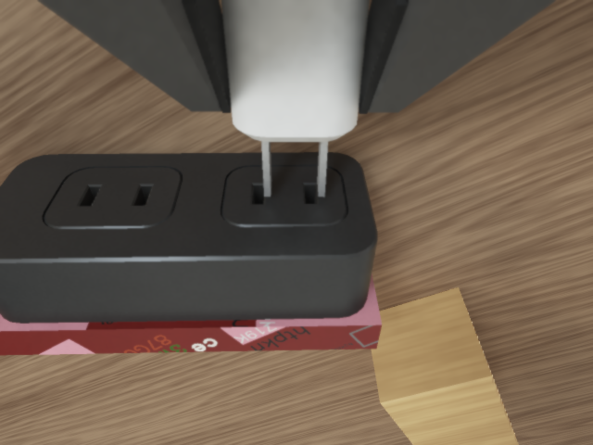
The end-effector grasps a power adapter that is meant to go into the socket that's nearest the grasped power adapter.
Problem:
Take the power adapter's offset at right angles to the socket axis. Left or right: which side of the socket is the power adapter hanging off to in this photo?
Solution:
right

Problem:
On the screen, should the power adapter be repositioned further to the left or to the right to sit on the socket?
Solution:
It should be repositioned further to the left.
